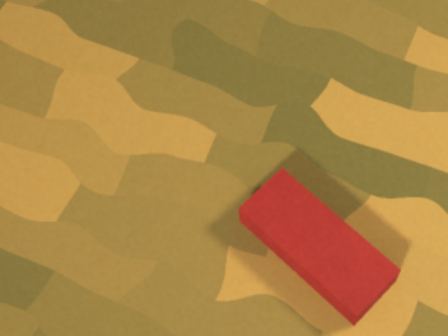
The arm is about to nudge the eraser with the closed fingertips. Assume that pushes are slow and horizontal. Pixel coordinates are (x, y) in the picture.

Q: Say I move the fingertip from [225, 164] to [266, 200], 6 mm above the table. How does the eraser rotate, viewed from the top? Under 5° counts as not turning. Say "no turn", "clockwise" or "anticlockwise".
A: no turn
